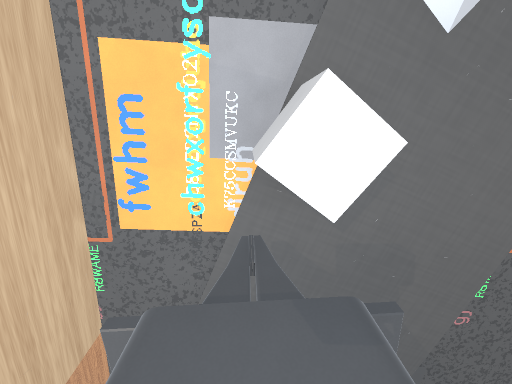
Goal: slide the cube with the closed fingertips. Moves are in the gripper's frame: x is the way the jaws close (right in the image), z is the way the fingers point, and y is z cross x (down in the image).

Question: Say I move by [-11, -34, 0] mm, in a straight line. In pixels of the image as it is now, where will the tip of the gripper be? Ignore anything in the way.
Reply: [230, 189]

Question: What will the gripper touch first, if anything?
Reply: Nothing
